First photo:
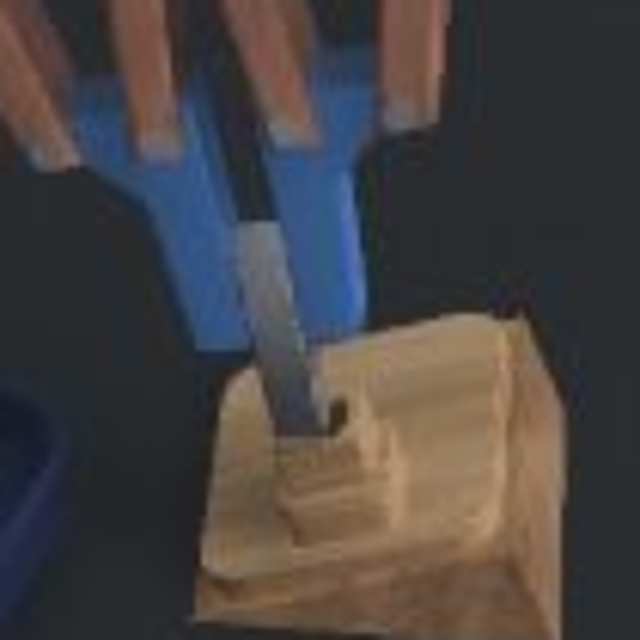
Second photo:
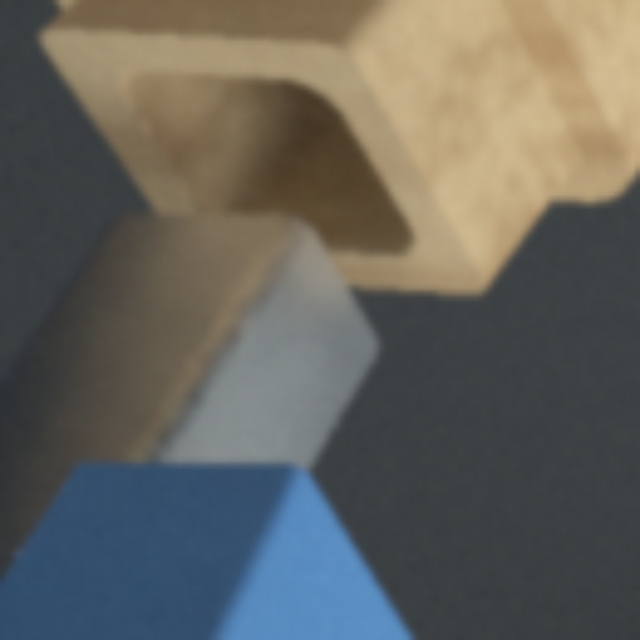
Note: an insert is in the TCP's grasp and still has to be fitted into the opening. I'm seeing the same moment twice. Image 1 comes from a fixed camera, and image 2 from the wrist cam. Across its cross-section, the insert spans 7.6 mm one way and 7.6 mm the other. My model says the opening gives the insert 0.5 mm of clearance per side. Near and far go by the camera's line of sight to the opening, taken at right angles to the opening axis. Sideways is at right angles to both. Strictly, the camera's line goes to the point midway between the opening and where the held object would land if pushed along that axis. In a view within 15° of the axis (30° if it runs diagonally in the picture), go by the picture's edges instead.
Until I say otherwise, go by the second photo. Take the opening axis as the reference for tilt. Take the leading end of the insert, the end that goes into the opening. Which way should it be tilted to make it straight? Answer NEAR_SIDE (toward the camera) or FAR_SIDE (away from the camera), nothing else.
NEAR_SIDE
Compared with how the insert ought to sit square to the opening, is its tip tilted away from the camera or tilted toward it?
Away from the camera
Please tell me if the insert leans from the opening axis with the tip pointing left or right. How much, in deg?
left, 5°
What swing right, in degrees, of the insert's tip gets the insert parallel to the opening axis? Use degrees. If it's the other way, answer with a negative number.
5
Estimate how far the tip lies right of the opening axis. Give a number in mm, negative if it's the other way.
2.1
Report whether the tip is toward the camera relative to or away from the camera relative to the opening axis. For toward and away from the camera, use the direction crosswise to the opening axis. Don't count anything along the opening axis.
away
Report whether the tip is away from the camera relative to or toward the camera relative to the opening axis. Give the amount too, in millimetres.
away, 2.8 mm
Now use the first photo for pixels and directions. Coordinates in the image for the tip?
[302, 419]
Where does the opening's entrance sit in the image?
[316, 420]
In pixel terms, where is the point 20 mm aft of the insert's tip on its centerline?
[274, 303]
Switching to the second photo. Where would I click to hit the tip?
[247, 287]
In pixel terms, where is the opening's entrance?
[269, 165]
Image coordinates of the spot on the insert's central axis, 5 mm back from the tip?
[188, 380]
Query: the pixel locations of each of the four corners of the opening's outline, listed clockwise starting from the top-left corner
[107, 71], [320, 83], [425, 255], [221, 243]
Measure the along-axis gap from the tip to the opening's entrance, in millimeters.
3.2 mm
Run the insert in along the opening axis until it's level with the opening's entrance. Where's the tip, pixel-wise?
[294, 231]
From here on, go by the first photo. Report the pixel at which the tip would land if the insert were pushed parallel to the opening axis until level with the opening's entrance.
[310, 436]
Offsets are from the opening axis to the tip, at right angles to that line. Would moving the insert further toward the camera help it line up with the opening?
No
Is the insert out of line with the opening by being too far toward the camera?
Yes
